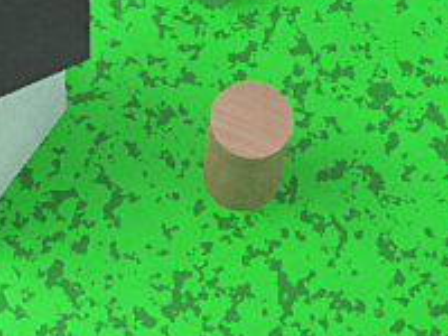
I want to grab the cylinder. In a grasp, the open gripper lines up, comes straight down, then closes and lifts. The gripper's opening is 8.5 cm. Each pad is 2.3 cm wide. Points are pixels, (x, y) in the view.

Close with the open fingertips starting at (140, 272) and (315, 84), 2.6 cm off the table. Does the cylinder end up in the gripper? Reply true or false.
true
